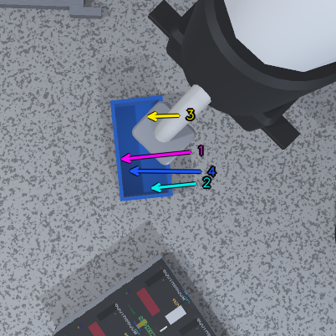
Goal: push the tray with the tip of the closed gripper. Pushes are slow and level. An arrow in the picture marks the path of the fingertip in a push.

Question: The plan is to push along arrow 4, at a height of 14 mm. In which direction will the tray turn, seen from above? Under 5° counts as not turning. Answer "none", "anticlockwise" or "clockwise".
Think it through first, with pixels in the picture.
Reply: The push goes from [200, 171] to [131, 171].
In the picture, it goes mostly left.
The center of mass is at [141, 148].
The push's line passes below the center of mass.
Pushing left, below the center of mass, turns it clockwise.
Answer: clockwise
